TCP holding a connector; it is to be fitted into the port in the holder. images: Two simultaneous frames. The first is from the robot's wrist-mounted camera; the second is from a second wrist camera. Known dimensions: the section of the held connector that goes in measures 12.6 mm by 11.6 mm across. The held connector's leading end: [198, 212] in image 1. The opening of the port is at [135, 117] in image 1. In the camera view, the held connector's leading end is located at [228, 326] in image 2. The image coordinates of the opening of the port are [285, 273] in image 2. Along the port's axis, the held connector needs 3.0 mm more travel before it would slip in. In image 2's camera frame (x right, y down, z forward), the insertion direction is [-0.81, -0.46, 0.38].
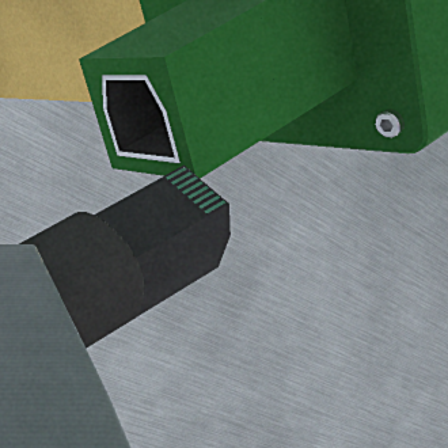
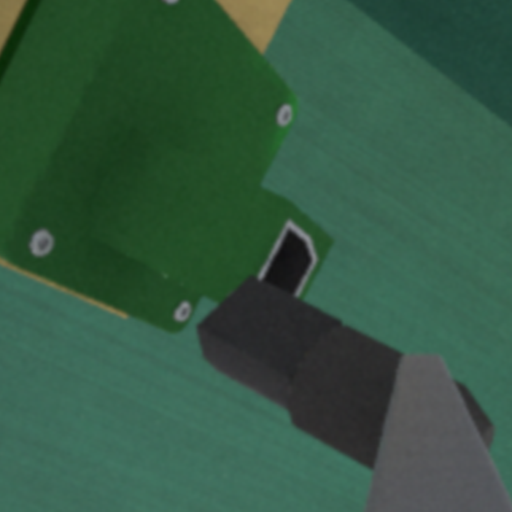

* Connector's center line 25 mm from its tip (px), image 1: [59, 292]
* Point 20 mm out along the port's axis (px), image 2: [384, 322]
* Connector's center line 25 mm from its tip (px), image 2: [364, 400]
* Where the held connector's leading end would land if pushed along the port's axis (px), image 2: [213, 318]
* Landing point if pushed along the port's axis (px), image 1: [213, 202]
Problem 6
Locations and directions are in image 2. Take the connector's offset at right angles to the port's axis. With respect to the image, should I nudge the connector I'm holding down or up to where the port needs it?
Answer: up
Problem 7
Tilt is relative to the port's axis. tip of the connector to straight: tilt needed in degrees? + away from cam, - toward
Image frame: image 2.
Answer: +3°
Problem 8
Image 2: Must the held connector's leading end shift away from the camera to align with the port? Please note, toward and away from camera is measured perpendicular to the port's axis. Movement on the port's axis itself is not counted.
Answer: Yes
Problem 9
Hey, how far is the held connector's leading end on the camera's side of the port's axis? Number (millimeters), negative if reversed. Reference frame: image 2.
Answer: 12.8
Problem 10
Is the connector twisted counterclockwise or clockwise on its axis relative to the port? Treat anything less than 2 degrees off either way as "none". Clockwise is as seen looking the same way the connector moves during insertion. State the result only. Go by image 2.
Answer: Clockwise
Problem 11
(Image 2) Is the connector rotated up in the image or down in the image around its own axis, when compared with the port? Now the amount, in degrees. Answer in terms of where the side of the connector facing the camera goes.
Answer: Up, 34 degrees
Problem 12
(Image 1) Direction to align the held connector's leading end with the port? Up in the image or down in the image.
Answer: Up
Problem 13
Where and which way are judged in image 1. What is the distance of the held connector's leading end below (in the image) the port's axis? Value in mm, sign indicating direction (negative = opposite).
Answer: 16.4
